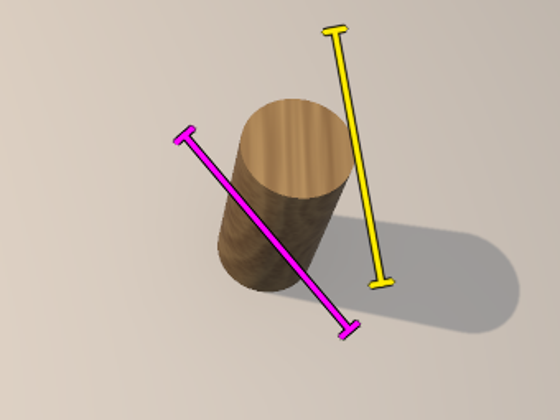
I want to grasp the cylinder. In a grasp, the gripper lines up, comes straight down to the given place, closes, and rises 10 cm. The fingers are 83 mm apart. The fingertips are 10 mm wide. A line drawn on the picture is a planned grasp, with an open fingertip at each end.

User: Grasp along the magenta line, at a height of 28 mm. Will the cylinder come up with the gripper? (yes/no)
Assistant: yes
